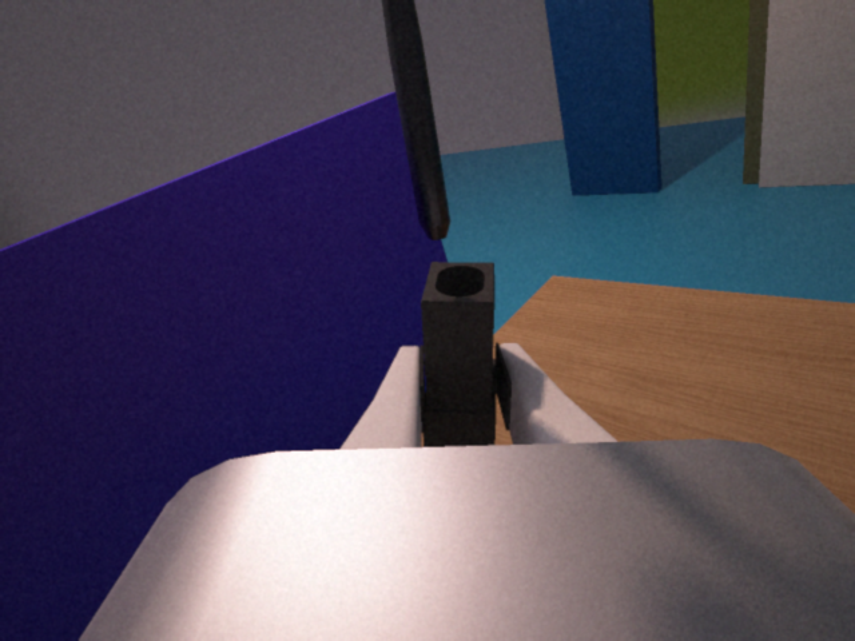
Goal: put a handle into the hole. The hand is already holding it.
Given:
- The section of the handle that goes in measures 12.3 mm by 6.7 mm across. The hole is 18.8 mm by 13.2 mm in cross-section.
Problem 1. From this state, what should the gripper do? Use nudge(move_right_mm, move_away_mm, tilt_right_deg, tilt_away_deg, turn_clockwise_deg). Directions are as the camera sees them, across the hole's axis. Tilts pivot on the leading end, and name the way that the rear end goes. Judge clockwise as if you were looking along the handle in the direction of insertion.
nudge(5.9, -0.7, 8, -10, 23)
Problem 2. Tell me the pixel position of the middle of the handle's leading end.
(437, 237)
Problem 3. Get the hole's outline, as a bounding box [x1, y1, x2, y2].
[435, 265, 484, 296]
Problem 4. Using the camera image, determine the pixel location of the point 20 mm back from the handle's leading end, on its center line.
(423, 157)
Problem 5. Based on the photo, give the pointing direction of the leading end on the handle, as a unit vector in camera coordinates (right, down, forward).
[0.17, 0.92, 0.35]
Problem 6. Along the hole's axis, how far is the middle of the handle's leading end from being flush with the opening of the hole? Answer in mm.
12.3 mm
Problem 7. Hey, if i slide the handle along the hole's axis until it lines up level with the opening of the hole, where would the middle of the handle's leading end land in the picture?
(438, 279)
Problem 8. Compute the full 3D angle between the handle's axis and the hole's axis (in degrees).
13.0°
